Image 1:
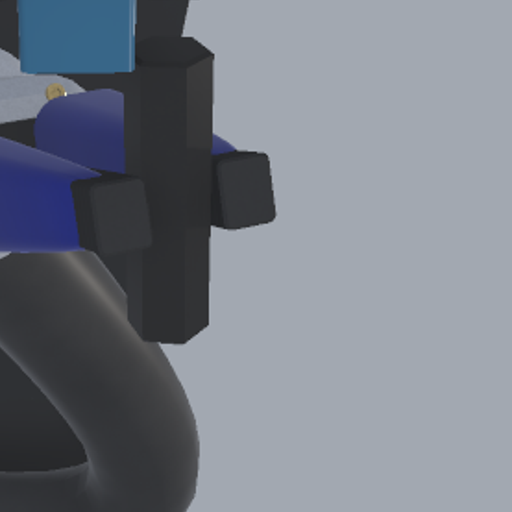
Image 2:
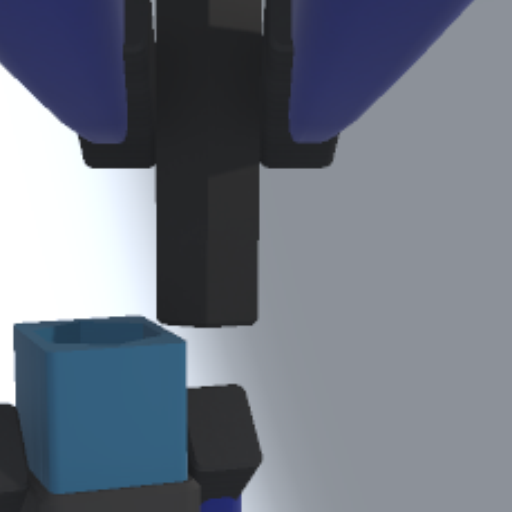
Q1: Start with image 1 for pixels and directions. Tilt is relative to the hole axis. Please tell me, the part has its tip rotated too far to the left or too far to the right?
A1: Too far to the left.
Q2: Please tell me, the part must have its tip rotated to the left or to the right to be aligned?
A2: To the right.
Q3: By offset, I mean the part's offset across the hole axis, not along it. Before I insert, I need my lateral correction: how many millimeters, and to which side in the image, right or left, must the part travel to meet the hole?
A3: 14.0 mm, left
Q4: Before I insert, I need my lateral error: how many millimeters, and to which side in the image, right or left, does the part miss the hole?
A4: 14.0 mm, right
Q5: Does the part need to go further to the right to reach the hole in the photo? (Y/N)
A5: N
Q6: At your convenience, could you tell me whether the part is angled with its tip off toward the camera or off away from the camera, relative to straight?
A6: Away
